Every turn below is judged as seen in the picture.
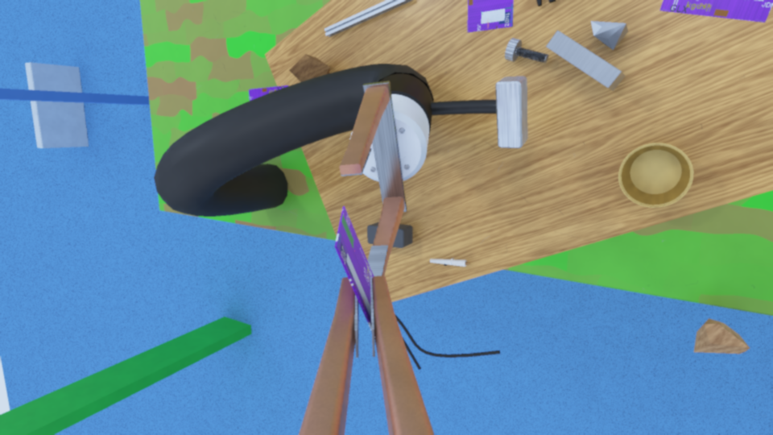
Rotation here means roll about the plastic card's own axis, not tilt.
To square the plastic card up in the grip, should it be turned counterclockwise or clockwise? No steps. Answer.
Clockwise
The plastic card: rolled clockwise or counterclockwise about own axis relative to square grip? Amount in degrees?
20.1° counterclockwise
